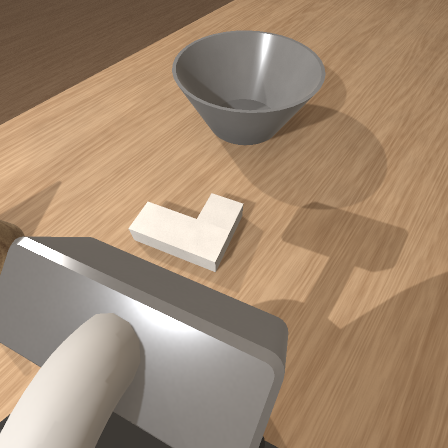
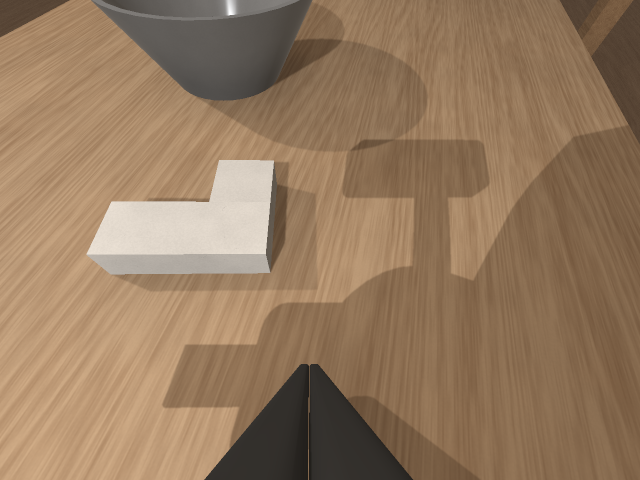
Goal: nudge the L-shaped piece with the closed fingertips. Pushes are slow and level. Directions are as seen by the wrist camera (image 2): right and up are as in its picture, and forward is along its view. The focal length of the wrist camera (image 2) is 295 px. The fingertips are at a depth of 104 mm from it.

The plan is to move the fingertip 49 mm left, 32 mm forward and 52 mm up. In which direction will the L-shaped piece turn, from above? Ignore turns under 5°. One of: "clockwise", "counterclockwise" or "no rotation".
no rotation
